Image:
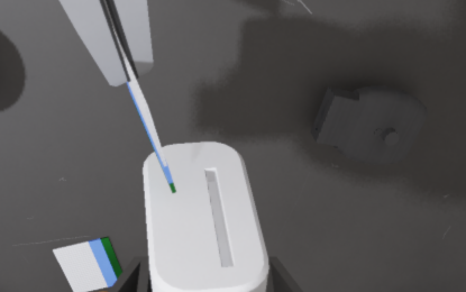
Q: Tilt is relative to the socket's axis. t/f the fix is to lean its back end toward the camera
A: false

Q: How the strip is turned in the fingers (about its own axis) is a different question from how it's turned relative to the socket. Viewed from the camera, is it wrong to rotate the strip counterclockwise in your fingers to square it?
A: No

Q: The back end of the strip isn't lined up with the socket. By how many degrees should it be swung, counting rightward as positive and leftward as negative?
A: +9°

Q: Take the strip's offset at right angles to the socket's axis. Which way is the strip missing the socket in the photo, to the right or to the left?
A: It's missing it to the left.

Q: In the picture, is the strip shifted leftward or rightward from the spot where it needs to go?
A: It's shifted leftward.

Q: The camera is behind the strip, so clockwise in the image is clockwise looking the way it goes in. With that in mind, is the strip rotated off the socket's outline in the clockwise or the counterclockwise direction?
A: It's rotated off in the counterclockwise direction.

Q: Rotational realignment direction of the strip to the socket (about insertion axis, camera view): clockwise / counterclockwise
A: clockwise

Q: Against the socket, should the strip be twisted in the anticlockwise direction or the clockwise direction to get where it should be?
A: clockwise

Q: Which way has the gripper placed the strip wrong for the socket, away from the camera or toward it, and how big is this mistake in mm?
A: Away from the camera, 19 mm.

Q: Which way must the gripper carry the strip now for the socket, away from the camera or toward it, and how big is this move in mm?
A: Toward the camera, 19 mm.
